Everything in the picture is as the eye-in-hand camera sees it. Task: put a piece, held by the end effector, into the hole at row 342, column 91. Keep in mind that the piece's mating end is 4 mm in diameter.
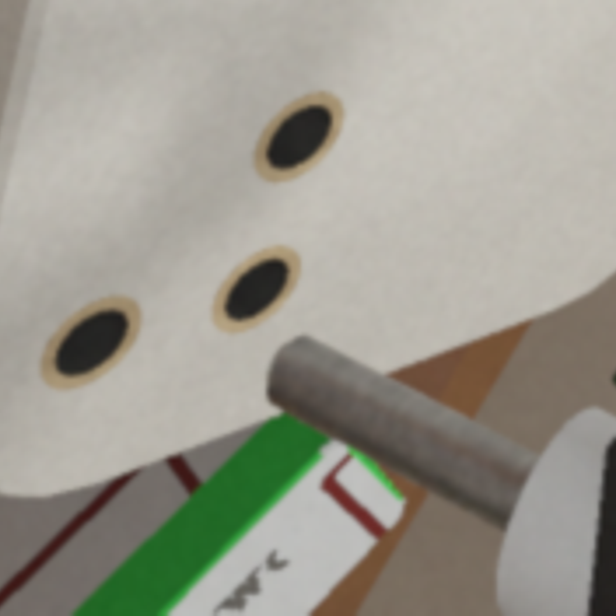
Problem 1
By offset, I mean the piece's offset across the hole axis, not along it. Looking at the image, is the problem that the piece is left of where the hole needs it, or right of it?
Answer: It's right of it.
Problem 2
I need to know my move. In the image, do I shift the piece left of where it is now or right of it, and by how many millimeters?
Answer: Left of it, 7 mm
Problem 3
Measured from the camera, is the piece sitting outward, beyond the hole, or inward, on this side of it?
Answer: Inward
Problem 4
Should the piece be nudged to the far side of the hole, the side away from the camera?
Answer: Yes
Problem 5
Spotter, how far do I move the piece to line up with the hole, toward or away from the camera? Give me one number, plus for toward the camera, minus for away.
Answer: -3 mm
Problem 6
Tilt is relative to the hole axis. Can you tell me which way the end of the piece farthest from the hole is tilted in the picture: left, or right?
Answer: Right
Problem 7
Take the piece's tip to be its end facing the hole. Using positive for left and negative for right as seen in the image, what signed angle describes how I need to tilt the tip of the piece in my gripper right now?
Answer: -19°
